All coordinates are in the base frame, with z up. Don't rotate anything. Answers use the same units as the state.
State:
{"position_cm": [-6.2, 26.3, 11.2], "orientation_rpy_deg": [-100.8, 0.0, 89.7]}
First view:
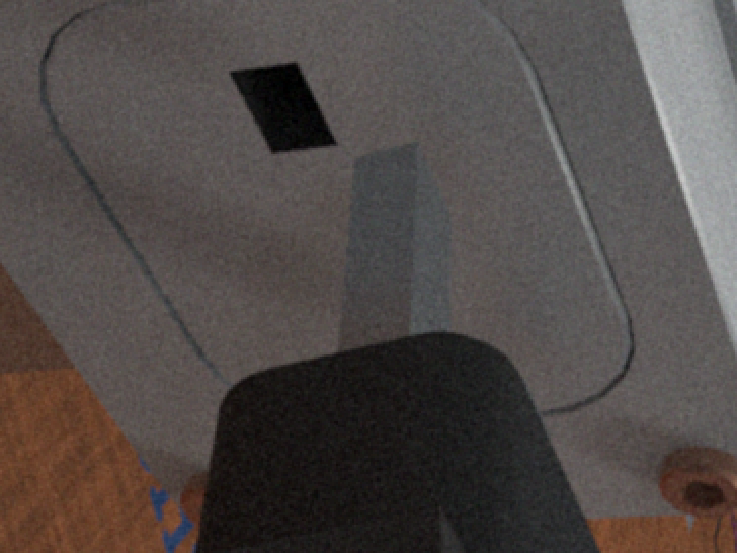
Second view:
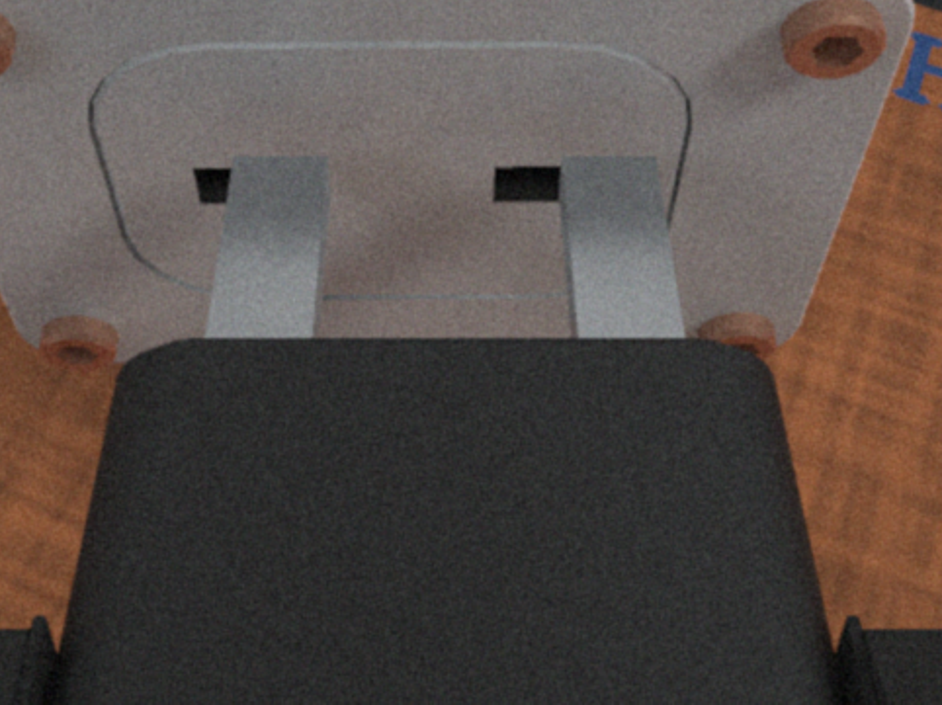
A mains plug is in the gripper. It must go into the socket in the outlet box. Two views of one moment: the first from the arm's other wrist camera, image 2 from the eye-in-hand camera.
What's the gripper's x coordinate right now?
-6.2
